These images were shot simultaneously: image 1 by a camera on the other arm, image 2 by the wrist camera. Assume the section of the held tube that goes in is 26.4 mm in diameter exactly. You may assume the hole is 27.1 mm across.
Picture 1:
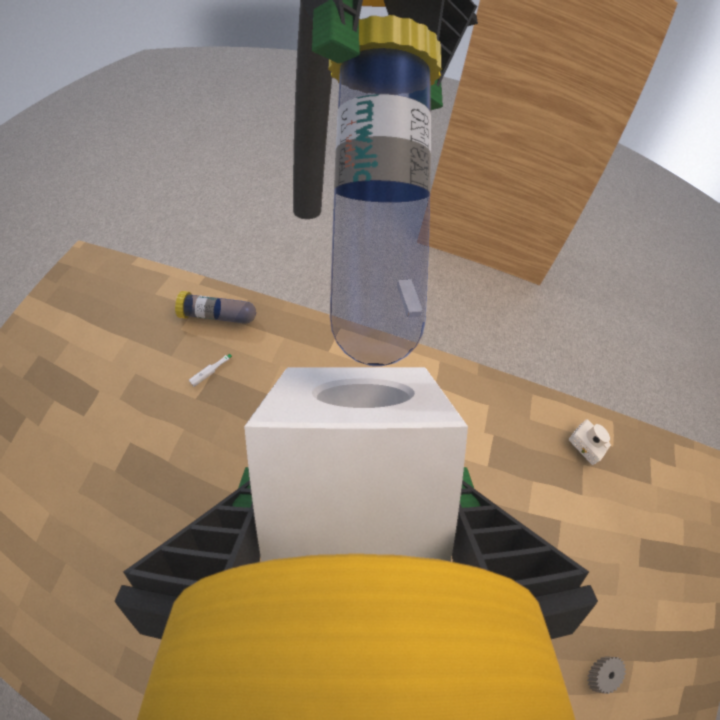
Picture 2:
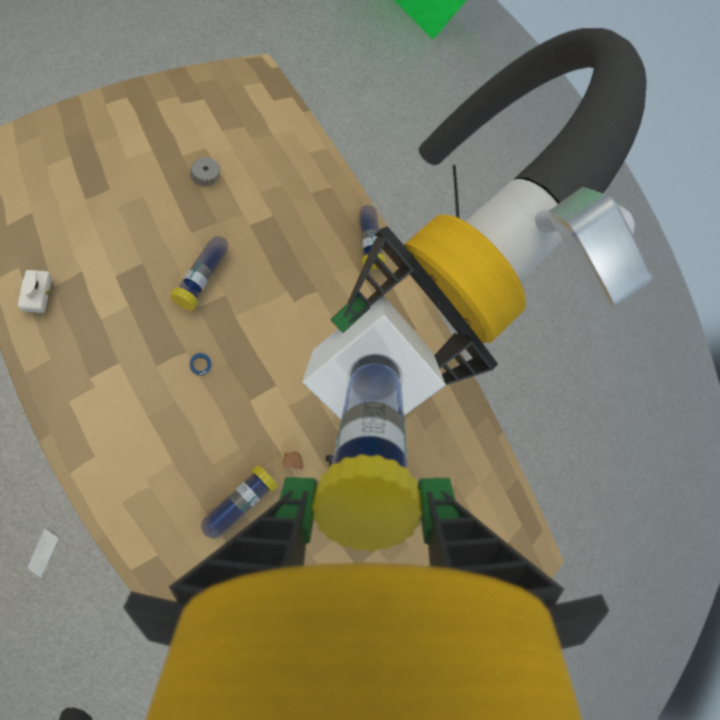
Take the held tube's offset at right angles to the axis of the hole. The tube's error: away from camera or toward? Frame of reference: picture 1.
Toward the camera.

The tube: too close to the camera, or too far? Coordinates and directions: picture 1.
Too close
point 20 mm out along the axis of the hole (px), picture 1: (363, 323)
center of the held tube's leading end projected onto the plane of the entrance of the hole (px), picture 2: (375, 372)
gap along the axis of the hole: 8.6 mm
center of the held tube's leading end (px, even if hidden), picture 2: (375, 379)
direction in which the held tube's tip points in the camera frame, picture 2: [0.07, -0.38, 0.92]

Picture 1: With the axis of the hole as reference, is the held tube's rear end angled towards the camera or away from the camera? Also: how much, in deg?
1° away
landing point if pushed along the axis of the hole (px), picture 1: (375, 394)
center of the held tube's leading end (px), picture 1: (375, 364)
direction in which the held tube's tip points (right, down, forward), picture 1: [-0.03, 0.98, 0.18]
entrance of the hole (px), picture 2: (375, 379)
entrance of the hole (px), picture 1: (363, 391)
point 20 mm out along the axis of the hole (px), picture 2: (375, 397)

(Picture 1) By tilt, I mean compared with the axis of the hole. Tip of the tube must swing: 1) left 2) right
2

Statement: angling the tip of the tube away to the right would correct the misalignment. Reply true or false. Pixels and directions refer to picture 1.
true
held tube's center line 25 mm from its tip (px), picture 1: (379, 274)
